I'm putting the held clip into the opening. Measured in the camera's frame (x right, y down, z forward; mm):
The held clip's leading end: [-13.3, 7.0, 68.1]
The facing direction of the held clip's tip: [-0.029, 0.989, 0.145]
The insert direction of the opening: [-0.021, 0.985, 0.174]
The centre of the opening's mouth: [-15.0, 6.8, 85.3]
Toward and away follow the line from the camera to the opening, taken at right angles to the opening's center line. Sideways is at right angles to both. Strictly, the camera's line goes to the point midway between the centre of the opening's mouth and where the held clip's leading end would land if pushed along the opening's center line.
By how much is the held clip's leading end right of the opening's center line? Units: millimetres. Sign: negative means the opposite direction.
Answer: -1.5
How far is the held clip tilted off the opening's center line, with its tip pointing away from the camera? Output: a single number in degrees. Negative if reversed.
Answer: -1.6
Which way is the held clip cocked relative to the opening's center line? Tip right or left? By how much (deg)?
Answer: left, 0.7 deg
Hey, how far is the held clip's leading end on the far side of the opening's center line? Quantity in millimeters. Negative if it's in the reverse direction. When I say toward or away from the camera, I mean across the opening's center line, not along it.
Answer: -17.0
